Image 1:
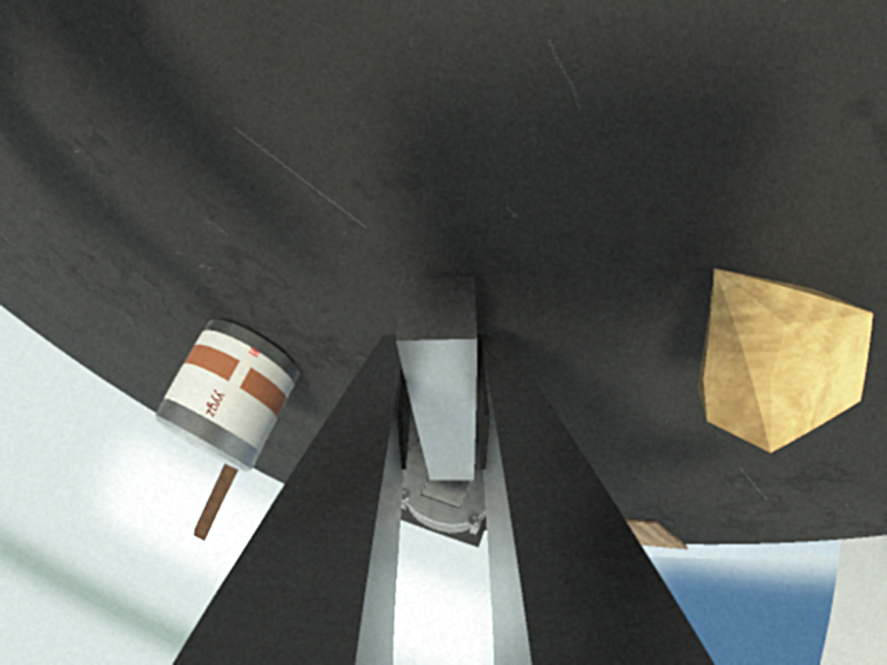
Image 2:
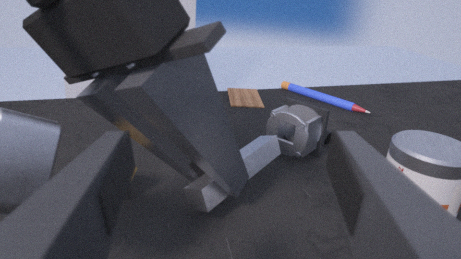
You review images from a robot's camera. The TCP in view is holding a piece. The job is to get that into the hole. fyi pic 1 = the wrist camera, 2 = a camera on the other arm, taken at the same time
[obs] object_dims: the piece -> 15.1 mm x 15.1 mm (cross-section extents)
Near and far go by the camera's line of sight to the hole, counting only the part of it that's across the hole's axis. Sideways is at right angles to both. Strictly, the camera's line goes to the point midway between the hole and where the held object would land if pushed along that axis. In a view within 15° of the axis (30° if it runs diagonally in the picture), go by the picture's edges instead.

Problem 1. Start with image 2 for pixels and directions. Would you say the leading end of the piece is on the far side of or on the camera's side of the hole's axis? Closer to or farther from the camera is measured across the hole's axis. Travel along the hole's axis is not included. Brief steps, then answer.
Tip at (270, 144), hole at (285, 132)
Gap along the axis ≈ 21.1 mm
Pushed straight in, it lands at (284, 136)
Its miss has a component of 2.9 px away from the camera
Scale that way ≈ 0.99 px/mm
Offset = 2.9 / 0.99 = 2.9 mm
Answer: far side

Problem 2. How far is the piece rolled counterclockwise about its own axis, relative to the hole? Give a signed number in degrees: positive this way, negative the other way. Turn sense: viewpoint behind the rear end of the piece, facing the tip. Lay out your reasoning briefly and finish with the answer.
Across its tip, its midline runs from (268, 135) to (272, 153)
Matched to the hole, that would run from (271, 135) to (269, 152)
So it's rolled about 20° counterclockwise
Answer: 20

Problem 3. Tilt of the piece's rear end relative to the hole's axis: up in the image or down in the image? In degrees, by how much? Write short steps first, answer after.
Tip at (270, 144)
50 mm back along its center line: (233, 172)
If it were straight, that would be at (230, 166)
The difference has a component of 6.4 px down in the image
At about 1.47 px/mm, that's 6.4 / 1.47 = 4.4 mm
Its rear end leans asin(4.4 / 50) = 5° that way, so its tip points up in the image
Answer: down, 5°

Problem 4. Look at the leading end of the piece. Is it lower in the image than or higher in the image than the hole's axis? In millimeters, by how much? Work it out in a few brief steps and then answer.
Tip at (270, 144), hole at (285, 132)
Gap along the axis ≈ 21.1 mm
Pushed straight in, it lands at (284, 136)
Its miss has a component of 3.5 px down in the image
Scale that way ≈ 1.22 px/mm
Offset = 3.5 / 1.22 = 2.9 mm
Answer: lower, 2.9 mm

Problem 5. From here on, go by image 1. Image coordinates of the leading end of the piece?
(452, 459)

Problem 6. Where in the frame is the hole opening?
(447, 482)

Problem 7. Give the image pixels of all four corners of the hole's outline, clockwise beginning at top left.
(435, 457), (473, 470), (459, 507), (421, 493)

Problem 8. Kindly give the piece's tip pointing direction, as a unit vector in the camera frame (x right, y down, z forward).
[0.05, 0.56, 0.83]

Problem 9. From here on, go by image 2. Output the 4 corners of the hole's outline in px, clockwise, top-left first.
(278, 120), (295, 126), (292, 144), (276, 137)

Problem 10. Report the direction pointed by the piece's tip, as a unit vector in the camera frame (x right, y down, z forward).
[0.59, -0.35, 0.73]

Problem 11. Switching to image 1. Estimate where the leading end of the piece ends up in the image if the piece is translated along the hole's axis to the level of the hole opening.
(451, 473)

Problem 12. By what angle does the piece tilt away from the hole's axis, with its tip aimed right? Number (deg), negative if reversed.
2

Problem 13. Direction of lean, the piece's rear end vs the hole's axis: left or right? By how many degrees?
left, 2°
